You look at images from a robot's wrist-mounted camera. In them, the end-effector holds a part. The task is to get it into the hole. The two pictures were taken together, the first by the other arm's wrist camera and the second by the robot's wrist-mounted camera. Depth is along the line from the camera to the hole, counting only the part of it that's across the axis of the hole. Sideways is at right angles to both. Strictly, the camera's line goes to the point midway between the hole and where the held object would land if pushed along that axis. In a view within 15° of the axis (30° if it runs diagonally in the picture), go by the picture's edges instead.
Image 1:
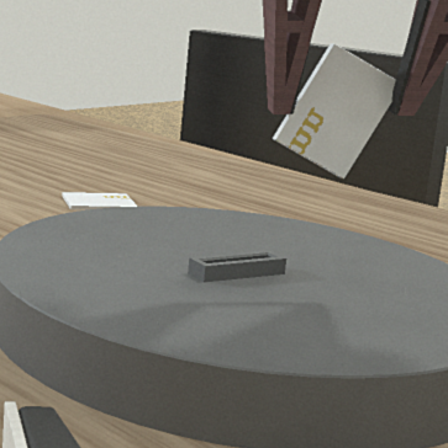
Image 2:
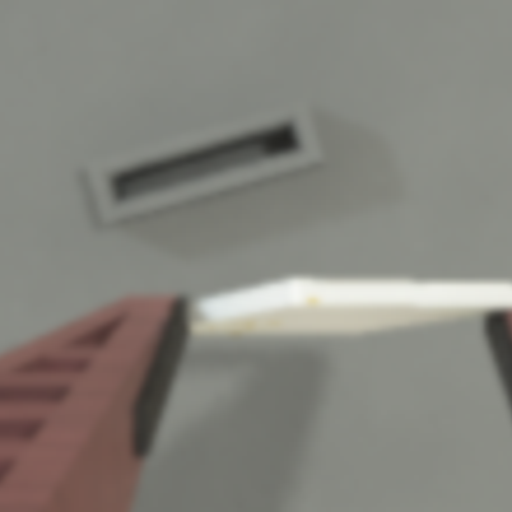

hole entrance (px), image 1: (238, 257)
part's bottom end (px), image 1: (308, 158)
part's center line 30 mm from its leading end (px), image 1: (363, 69)
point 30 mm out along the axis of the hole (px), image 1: (247, 167)
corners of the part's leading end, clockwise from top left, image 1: (272, 138), (275, 139), (343, 178), (340, 177)
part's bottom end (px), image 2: (258, 322)
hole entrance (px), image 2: (204, 162)
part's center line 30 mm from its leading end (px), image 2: (402, 296)
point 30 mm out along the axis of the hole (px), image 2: (181, 142)
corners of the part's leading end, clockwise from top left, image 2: (154, 311), (355, 313), (356, 332), (155, 331)
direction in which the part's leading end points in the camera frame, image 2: [-0.48, 0.10, 0.87]
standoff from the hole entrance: 37.7 mm
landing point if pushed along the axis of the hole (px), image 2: (273, 314)
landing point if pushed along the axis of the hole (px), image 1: (293, 279)
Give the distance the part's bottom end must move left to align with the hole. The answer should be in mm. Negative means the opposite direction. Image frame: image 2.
9.1
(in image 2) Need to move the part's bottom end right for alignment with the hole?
no
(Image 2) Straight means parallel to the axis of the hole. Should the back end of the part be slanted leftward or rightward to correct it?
It should be slanted leftward.
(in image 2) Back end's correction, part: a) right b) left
b
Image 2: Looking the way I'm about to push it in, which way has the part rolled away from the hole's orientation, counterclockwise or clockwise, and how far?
Clockwise, 16°.
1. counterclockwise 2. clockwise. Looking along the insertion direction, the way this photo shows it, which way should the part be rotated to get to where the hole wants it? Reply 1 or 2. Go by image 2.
1
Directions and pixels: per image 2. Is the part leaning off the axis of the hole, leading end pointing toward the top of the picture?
no
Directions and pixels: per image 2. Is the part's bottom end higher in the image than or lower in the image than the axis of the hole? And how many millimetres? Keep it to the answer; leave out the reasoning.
lower, 20.1 mm
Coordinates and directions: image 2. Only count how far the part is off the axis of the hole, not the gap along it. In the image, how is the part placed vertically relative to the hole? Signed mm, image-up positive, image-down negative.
-20.1 mm
